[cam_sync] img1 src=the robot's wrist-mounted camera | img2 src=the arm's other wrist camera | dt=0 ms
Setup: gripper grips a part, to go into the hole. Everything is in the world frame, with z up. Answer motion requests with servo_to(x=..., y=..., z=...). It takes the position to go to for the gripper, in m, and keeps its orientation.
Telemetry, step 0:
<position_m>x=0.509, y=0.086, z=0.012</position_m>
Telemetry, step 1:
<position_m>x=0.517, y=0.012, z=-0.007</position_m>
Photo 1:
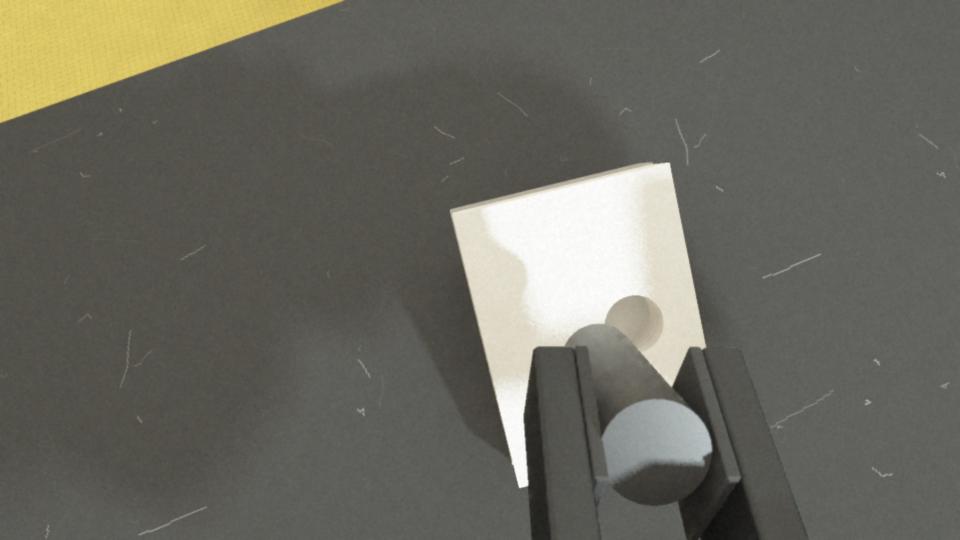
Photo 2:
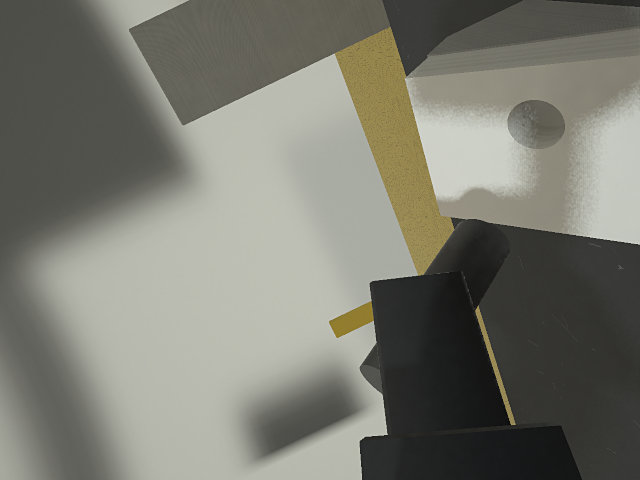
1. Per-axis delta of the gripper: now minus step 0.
x=0.008, y=-0.074, z=-0.019

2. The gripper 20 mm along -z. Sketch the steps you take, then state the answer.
Now at x=0.517, y=0.012, z=-0.007
Move by x=0.000, y=0.000, z=-0.020
x: 0.517 + 0.000 = 0.517
y: 0.012 + 0.000 = 0.012
z: -0.007 - 0.020 = -0.027
Answer: servo_to(x=0.517, y=0.012, z=-0.027)
